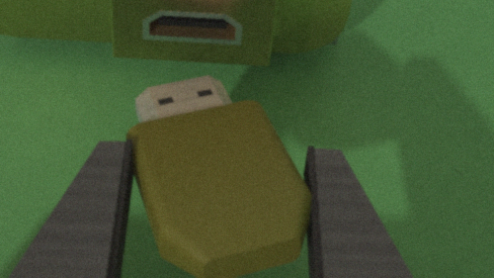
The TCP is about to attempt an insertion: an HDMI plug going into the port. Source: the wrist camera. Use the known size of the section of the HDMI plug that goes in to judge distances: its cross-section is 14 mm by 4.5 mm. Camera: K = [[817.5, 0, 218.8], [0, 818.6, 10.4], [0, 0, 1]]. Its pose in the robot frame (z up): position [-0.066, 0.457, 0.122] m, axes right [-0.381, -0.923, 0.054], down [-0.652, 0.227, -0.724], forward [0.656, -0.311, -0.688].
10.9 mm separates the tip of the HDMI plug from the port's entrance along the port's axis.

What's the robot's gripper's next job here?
Tilt the HDMI plug's rear end 18.4 degrees left and 12.0 degrees to the far side, pivoting on its tip. Shift the HDMI plug 1.4 mm right and 3.6 mm to the near side. Then slide it straight in.
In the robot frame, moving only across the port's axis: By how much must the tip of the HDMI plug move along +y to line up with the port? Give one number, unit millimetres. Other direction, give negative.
-1.4
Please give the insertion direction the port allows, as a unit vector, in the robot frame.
[0.91, -0.41, 0.00]
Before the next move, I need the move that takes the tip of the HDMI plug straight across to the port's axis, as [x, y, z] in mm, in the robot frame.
[-0.6, -1.4, 3.5]
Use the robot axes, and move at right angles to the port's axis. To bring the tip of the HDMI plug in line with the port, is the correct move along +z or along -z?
+z
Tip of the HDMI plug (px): [178, 91]
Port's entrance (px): [192, 27]
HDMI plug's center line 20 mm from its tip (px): [216, 179]
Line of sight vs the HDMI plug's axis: 40.8 degrees
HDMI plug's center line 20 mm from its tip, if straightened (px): [169, 201]
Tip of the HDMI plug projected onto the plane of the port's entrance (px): [182, 41]
